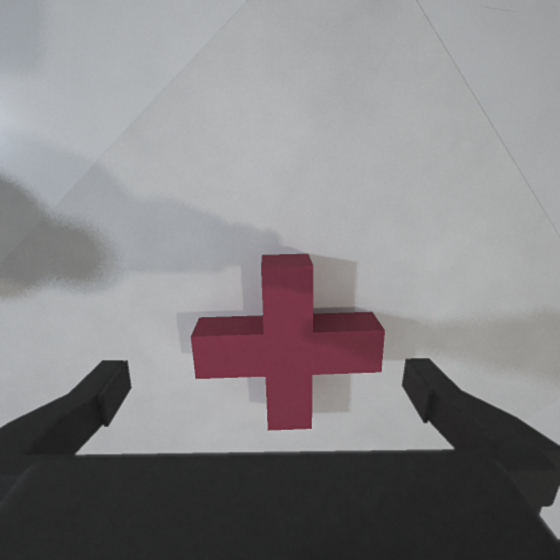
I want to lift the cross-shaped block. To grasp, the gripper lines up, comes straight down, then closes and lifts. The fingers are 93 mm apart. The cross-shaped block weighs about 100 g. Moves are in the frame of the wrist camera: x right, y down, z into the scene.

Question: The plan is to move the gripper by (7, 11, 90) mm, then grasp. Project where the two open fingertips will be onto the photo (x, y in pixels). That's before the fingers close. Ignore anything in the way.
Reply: (206, 351) and (361, 350)

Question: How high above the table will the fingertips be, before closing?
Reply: 6 mm

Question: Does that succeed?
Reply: No.

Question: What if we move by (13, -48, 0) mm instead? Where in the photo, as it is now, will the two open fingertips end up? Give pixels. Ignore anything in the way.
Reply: (169, 232) and (441, 234)

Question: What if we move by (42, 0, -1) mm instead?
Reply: (253, 374) and (524, 372)
